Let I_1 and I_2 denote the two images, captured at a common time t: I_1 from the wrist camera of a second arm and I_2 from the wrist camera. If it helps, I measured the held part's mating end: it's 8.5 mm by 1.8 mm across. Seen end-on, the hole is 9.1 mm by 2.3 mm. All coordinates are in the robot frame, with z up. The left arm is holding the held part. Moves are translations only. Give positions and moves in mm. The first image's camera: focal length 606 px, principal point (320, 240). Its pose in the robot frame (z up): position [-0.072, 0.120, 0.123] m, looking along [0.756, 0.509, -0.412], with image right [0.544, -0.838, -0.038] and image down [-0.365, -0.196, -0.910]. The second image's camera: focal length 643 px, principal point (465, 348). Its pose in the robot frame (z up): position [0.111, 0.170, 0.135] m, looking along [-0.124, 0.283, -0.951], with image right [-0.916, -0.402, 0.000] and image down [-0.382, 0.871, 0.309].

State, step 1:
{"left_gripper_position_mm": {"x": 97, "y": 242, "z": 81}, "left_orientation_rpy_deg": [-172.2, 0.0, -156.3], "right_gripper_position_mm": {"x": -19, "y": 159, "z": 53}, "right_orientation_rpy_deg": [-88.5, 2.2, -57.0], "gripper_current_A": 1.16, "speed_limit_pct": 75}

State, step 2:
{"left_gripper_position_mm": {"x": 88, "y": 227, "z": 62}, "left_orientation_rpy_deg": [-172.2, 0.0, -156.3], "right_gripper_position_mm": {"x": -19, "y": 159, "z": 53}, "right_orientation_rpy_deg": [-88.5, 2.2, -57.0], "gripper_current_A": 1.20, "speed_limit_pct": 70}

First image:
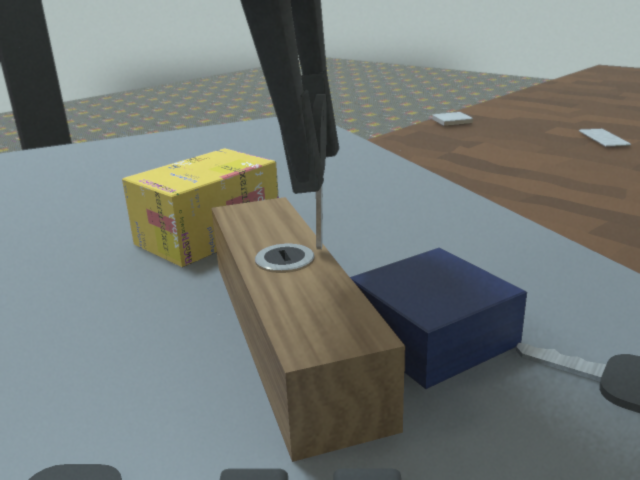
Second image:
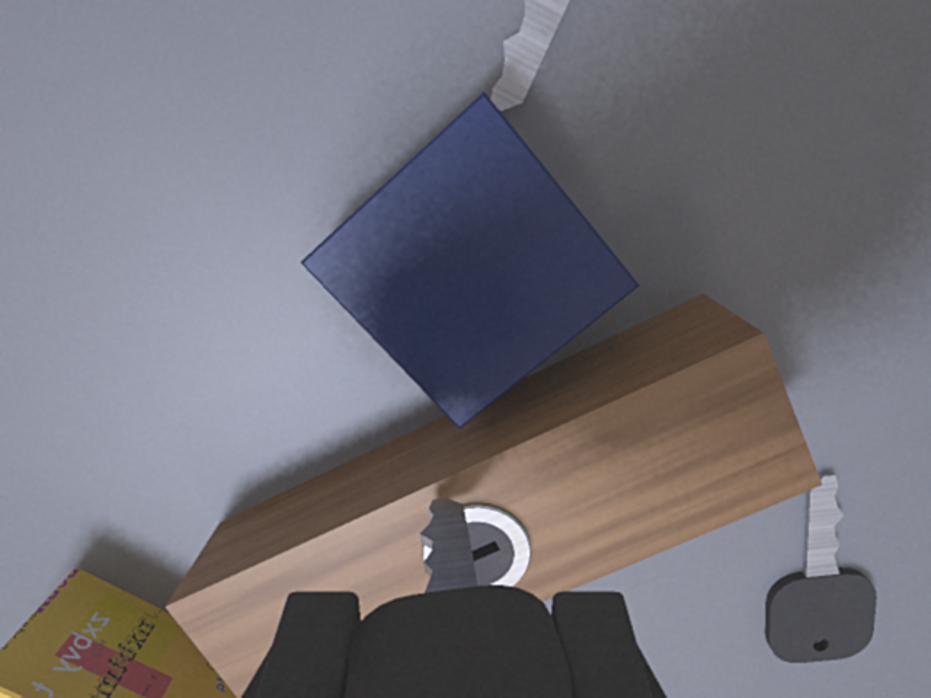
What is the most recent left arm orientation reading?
[-172.2, 0.0, -156.3]
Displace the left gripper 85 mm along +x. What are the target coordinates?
{"x": 173, "y": 227, "z": 62}
